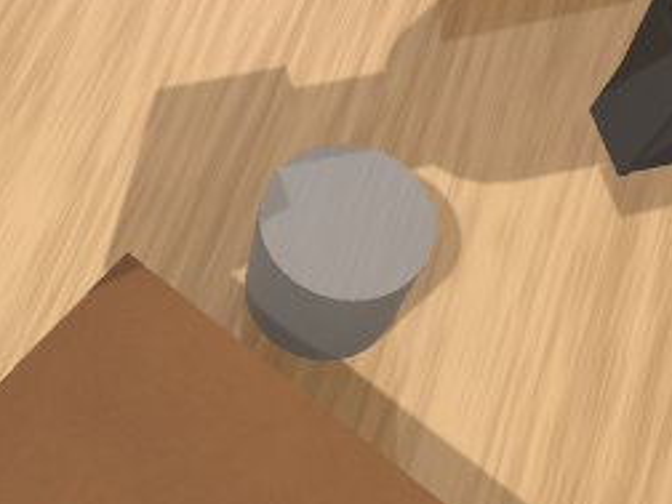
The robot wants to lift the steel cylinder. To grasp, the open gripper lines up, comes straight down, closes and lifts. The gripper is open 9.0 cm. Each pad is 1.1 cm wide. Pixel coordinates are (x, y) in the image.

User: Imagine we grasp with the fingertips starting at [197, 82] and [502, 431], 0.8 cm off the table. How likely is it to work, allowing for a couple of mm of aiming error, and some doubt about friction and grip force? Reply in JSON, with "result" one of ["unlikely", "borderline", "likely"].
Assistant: {"result": "likely"}
